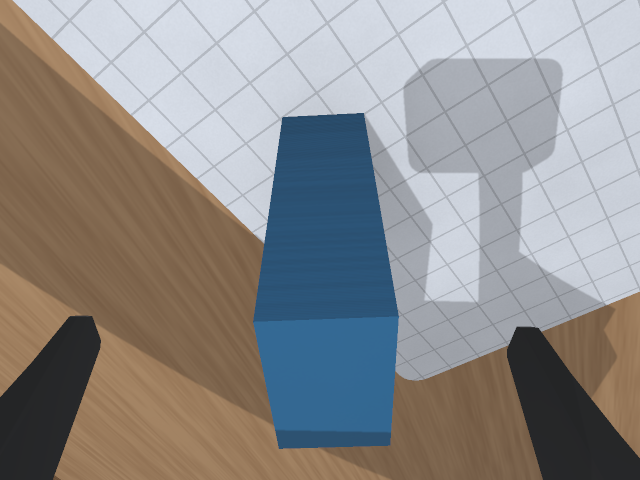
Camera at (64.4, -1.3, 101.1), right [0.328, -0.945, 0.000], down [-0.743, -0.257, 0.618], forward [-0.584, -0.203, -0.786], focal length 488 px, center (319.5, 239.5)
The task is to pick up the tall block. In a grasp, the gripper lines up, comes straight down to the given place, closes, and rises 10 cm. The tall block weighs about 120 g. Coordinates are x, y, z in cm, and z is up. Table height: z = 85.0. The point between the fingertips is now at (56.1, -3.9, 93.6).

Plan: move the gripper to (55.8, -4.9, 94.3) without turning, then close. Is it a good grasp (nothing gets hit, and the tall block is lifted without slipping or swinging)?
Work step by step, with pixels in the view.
Open fingertips: (132, 370) and (551, 379)
Their height above the table: 9.3 cm
Way in: clear.
The fingers overlap it by 0.3 cm from their tips.
Width at the pads: 2.9 cm
Once gripped, the pads press on it about 5° from head-on.
Weight: about 120 g
Center of mass: (327, 255), 0.2 cm horizontally from the middle of where it's gripped
The pads can hold that.
Answer: Yes
